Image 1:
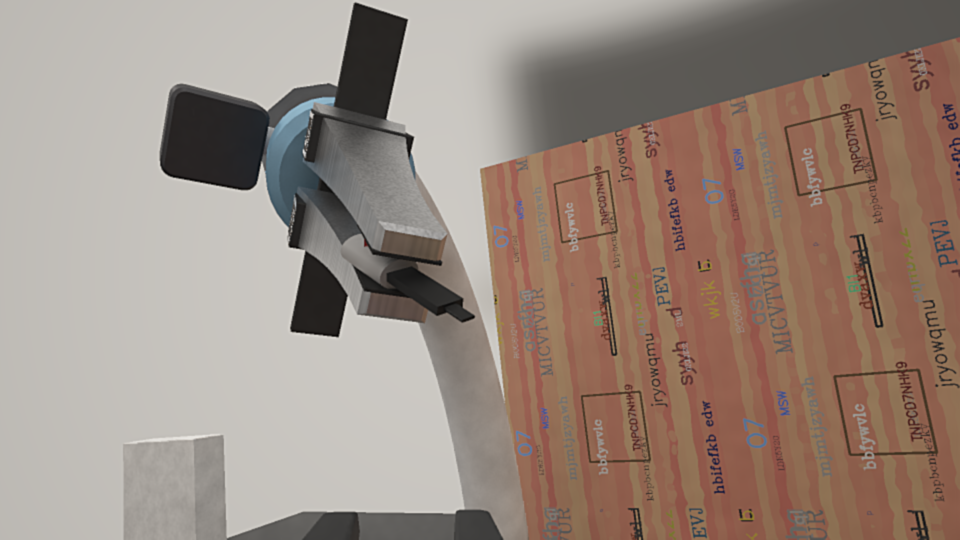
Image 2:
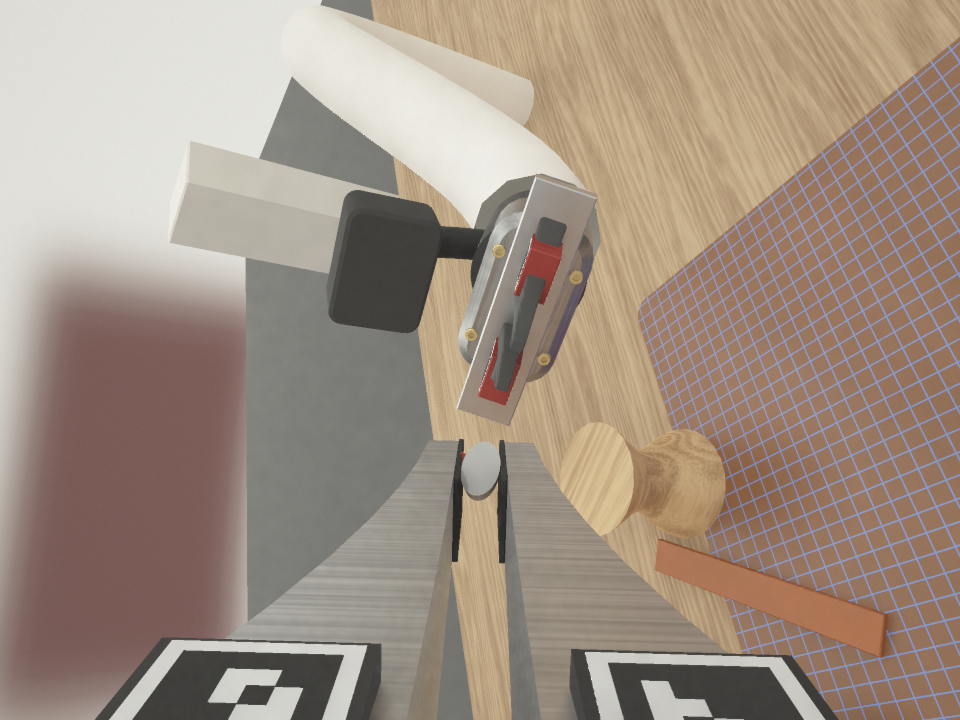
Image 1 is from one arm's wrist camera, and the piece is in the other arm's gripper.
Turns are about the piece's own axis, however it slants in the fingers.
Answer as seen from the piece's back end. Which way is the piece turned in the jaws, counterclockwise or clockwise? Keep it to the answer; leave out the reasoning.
clockwise
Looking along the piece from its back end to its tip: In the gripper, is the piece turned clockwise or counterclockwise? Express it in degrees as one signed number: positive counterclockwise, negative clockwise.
-15
